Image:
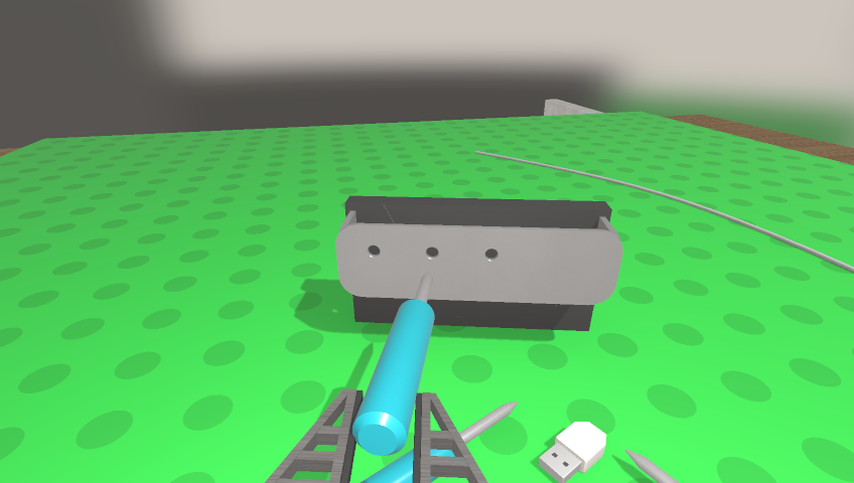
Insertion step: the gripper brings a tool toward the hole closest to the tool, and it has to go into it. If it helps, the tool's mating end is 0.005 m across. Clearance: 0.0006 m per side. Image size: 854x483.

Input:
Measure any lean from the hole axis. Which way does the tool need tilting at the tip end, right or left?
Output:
Left
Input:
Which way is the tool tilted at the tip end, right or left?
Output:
Right
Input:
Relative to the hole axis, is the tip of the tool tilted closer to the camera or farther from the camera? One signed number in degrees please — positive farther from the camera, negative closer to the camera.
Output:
+5
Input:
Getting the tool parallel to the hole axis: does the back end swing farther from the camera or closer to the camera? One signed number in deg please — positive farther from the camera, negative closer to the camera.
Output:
+5
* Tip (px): (429, 272)
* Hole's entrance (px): (432, 253)
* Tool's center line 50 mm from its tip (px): (411, 330)
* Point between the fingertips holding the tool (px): (389, 396)
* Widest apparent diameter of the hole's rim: 12 px
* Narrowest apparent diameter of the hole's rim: 11 px
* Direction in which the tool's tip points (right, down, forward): [0.13, -0.35, 0.93]
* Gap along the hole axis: 19.0 mm
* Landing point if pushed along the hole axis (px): (432, 253)
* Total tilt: 6°
